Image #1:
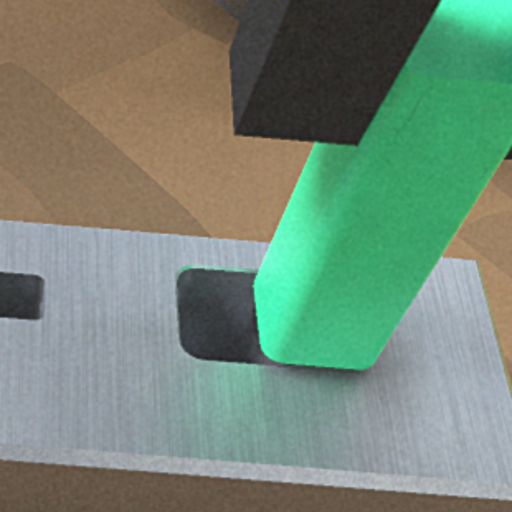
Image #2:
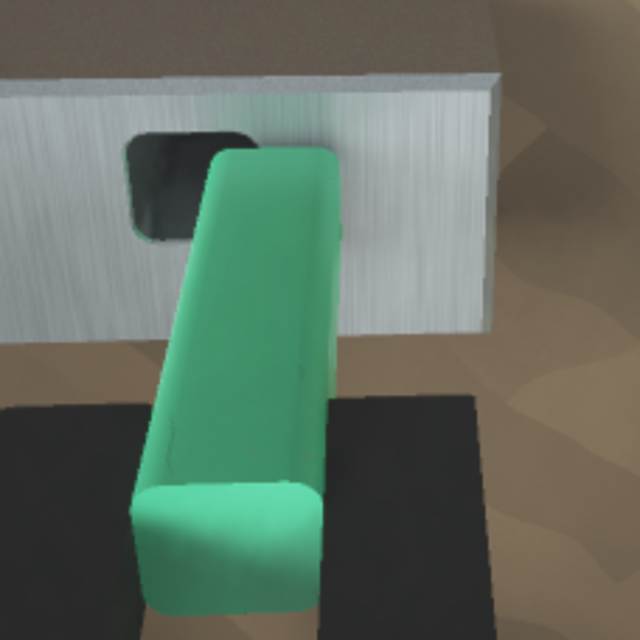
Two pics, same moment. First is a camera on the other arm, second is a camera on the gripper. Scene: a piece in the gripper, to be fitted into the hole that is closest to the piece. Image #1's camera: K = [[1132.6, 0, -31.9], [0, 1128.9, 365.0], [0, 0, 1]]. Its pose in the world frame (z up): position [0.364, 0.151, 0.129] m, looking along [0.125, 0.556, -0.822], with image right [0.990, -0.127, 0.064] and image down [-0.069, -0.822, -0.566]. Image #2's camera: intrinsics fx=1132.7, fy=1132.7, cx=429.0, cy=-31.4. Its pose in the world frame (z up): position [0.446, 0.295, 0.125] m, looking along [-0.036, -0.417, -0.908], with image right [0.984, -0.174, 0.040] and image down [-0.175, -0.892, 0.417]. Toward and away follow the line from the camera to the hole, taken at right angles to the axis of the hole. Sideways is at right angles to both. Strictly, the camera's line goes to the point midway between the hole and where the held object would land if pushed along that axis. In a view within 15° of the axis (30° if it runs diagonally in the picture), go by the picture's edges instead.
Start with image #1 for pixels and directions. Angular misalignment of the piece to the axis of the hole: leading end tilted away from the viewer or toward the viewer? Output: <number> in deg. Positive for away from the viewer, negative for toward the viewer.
-0.3

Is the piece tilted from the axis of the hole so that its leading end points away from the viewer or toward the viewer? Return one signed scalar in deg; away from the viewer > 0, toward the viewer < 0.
-0.3

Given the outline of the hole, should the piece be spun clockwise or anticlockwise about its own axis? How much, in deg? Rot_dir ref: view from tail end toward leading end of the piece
0.0 degrees

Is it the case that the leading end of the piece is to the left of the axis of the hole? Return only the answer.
No

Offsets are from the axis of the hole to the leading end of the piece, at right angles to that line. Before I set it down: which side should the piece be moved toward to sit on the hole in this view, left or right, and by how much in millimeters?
Left, 8 millimeters

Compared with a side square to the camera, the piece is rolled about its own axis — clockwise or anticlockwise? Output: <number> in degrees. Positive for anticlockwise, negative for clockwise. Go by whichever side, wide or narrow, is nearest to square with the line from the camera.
+27.5
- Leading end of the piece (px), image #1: (313, 319)
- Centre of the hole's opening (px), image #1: (236, 313)
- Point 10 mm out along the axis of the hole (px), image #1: (259, 260)
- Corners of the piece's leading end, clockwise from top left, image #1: (252, 270), (362, 280), (379, 371), (262, 361)
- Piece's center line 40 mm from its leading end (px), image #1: (454, 52)
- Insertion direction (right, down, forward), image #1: [-0.06, 0.57, 0.82]
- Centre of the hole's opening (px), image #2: (195, 189)
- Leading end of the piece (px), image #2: (277, 201)
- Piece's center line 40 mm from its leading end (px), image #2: (235, 521)
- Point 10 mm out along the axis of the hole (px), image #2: (180, 249)
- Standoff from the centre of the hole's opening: 1 mm
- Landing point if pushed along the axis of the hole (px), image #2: (278, 194)
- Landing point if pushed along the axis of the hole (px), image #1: (310, 325)
